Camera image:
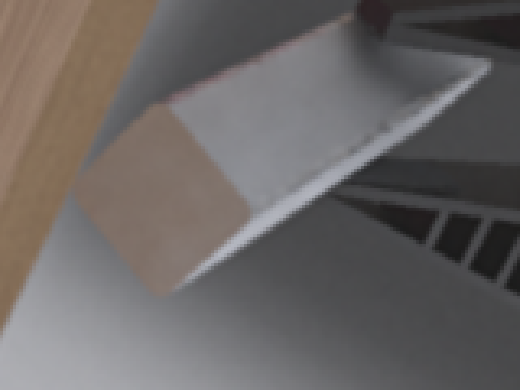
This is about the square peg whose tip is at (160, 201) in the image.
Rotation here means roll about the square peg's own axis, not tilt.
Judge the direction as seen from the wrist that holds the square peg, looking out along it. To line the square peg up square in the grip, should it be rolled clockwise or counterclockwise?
clockwise
